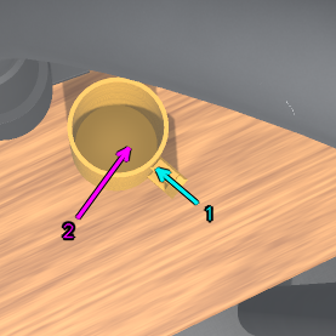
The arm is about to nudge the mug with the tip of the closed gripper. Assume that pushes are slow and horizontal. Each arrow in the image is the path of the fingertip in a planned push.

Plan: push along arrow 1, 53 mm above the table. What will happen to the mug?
It slides along with almost no turn.
